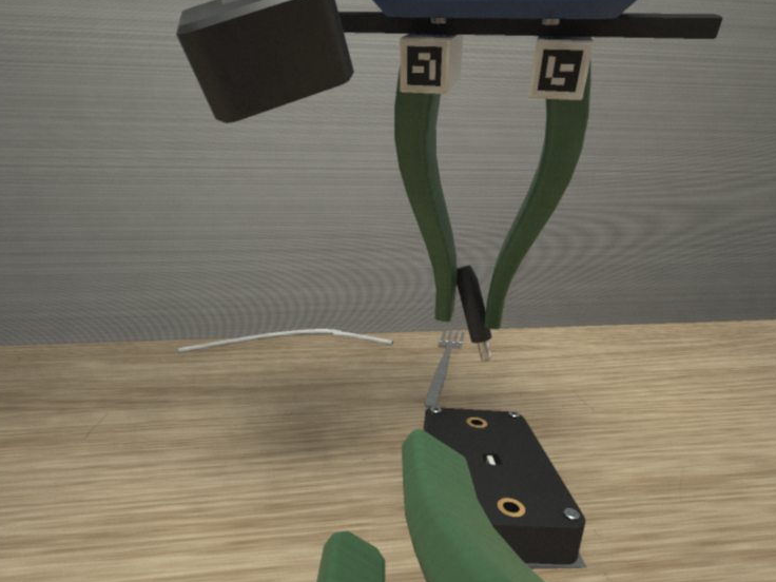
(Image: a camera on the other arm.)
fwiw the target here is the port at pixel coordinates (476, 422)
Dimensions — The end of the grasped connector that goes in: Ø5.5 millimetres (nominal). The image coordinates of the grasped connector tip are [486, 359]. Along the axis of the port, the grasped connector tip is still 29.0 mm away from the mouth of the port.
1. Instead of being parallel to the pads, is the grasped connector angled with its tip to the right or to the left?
Right
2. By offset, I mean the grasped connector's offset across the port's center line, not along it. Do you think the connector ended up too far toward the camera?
No
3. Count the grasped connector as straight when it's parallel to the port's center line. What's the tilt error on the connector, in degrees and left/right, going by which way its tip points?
21° right
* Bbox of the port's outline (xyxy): [470, 419, 483, 425]
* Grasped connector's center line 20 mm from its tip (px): [477, 322]
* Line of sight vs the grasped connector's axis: 71°
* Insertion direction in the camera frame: [-0.08, 0.96, 0.27]
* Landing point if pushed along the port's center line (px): [479, 411]
